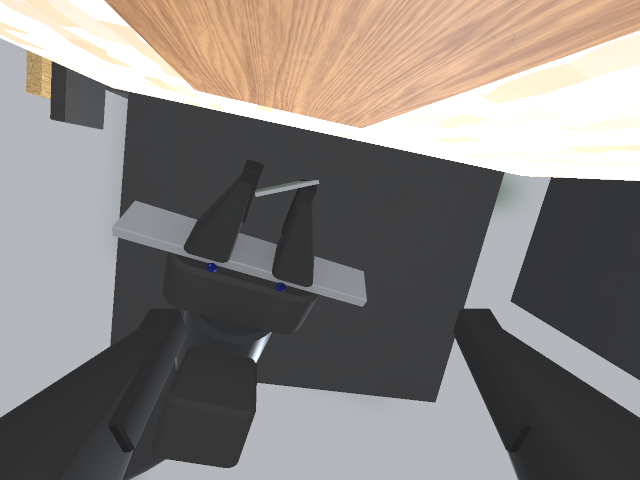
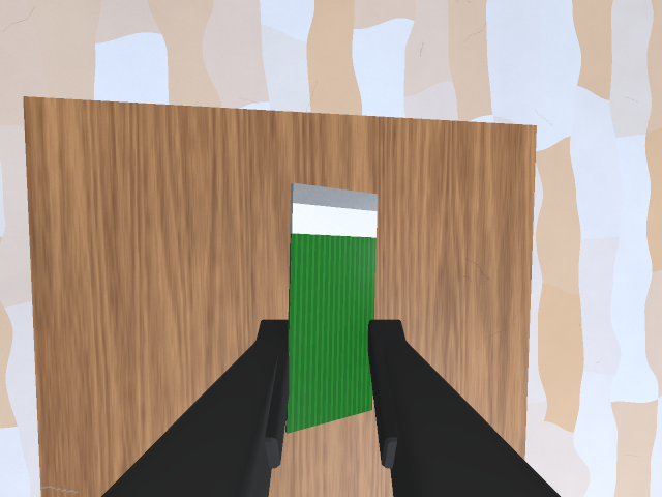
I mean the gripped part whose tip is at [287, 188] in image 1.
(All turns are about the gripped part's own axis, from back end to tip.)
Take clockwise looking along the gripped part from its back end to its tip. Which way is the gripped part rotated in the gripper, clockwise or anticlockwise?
clockwise
